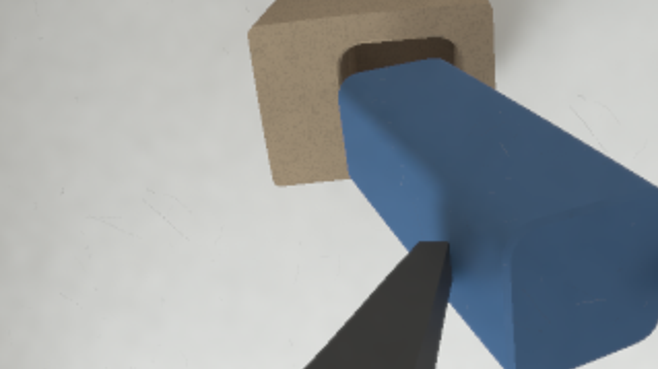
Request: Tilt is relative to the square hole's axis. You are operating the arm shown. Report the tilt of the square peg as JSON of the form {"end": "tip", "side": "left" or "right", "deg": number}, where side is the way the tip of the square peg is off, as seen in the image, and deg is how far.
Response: {"end": "tip", "side": "left", "deg": 20.3}
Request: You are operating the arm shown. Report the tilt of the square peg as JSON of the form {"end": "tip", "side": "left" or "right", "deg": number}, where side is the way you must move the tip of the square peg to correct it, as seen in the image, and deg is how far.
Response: {"end": "tip", "side": "right", "deg": 20.3}
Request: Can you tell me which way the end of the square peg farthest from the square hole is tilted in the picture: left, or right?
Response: Right
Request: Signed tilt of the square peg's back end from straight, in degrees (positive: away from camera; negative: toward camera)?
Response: -3.7°
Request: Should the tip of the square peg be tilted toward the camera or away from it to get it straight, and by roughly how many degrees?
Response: Toward the camera, 3.7°
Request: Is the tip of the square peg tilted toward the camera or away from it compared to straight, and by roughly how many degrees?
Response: Away from the camera, 3.7°
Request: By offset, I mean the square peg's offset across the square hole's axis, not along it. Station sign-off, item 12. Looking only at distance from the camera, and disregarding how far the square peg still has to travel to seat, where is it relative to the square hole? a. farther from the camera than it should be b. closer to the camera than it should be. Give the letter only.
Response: a
